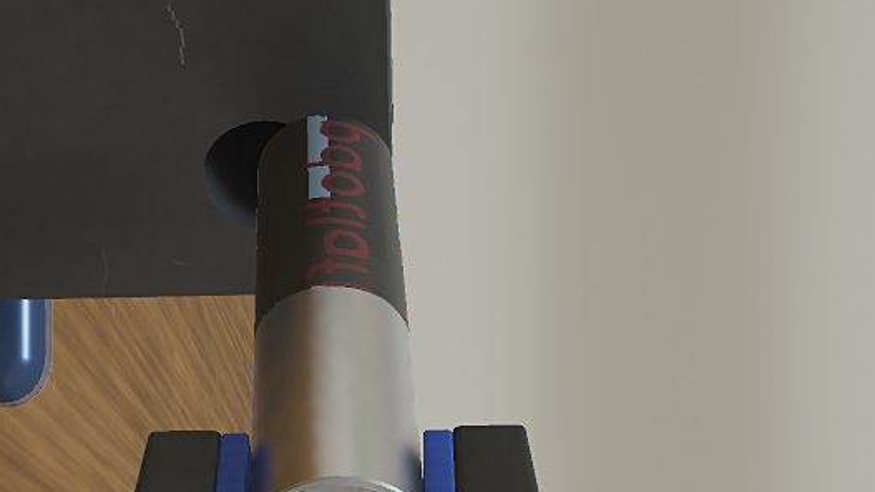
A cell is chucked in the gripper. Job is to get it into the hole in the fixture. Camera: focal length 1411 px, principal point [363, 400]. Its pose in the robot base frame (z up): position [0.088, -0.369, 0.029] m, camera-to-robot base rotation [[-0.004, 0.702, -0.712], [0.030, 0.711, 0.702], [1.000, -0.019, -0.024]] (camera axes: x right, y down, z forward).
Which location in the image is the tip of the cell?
[325, 170]
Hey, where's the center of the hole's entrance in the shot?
[269, 177]
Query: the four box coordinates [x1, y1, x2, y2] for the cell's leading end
[257, 112, 393, 224]
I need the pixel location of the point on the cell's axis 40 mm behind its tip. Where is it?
[335, 448]
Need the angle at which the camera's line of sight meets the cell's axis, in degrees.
35.6°
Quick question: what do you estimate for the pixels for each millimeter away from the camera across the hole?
7.4
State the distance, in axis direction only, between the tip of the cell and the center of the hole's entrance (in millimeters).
6.0 mm
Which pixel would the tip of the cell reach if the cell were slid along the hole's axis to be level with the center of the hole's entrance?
[327, 138]
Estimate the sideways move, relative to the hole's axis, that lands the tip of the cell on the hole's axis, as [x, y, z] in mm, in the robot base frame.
[0.0, 5.0, -6.6]
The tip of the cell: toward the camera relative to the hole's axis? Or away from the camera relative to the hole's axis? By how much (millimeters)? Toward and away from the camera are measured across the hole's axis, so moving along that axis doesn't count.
toward, 5.8 mm
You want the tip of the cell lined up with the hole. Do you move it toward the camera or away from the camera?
away
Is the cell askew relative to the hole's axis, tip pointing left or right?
left
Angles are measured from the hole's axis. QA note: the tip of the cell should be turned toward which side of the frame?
Right
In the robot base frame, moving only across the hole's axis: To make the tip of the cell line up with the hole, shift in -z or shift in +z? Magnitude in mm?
-z, 6.6 mm
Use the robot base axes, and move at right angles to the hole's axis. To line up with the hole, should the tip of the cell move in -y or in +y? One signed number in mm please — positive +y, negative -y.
5.0
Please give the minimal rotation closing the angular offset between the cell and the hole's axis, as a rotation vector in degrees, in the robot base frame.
[0, 3, 0]
